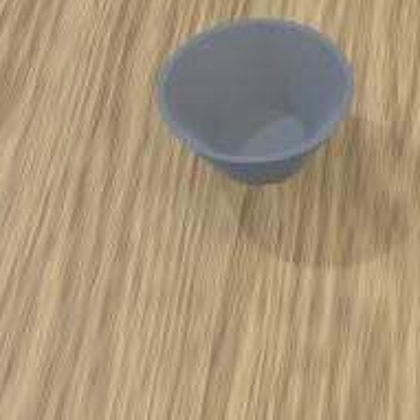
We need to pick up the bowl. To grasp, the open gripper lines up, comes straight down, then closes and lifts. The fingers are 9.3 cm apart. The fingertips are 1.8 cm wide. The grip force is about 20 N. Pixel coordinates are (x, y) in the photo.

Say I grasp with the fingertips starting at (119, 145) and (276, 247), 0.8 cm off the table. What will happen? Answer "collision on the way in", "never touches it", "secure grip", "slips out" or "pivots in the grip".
slips out
